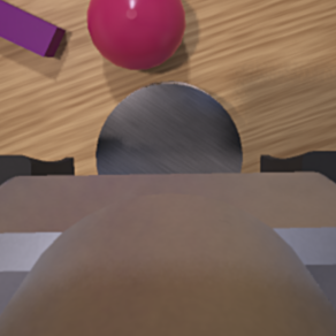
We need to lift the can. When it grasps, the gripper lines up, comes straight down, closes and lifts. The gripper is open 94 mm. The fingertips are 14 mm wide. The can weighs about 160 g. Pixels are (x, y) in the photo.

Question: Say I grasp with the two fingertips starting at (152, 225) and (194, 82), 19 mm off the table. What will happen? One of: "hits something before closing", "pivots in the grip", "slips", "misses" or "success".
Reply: success
